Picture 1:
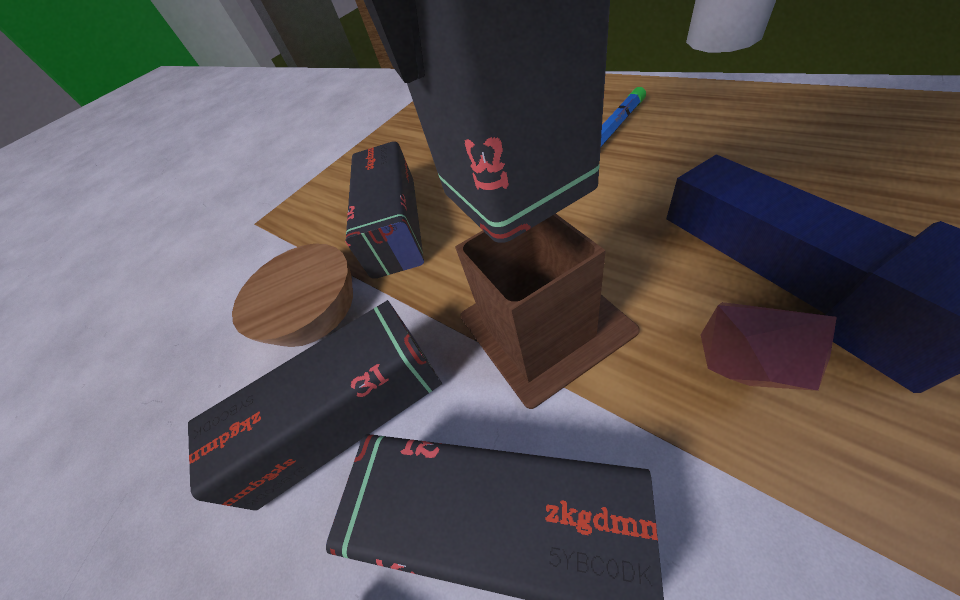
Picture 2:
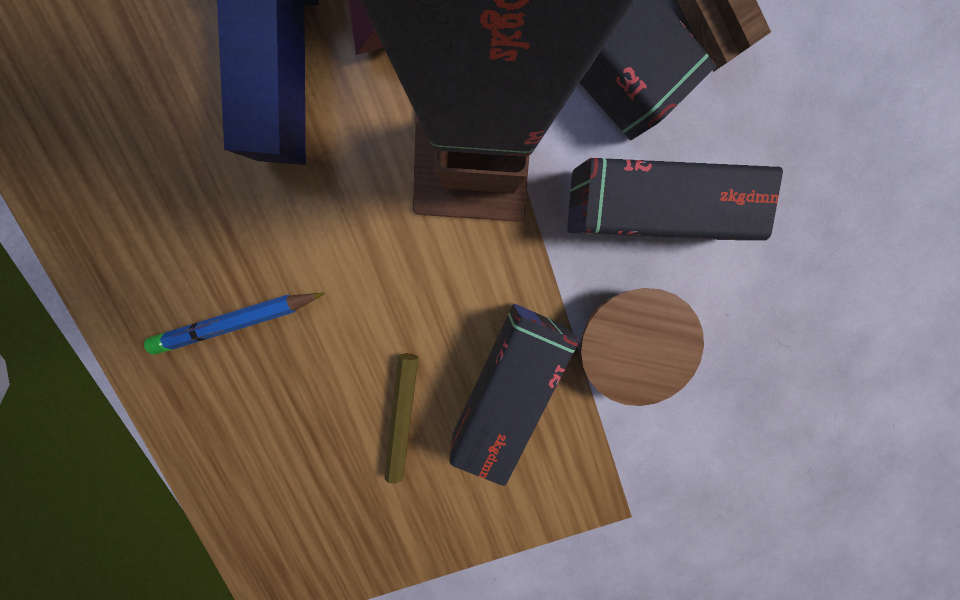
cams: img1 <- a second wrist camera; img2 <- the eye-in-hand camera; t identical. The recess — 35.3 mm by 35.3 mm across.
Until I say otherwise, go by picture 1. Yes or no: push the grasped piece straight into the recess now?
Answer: Yes. It's lined up and straight, so push it straight in.
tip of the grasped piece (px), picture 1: x=516, y=187
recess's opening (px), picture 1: x=525, y=248
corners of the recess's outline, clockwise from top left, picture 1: x=459, y=246, x=535, y=202, x=600, y=250, x=512, y=305
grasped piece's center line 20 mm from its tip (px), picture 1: x=506, y=120
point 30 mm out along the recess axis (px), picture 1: x=514, y=174
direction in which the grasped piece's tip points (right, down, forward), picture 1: [0.21, 0.59, 0.78]
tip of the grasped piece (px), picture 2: x=485, y=96
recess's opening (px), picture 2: x=483, y=122
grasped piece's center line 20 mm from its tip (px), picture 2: x=487, y=66
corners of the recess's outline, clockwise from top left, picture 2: x=440, y=69, x=532, y=76, x=524, y=173, x=436, y=167
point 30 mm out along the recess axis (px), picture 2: x=485, y=91
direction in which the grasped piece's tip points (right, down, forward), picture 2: [-0.01, -0.18, 0.98]
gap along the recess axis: 25.6 mm
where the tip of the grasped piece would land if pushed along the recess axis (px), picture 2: x=483, y=122
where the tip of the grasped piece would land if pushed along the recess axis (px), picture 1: x=525, y=248
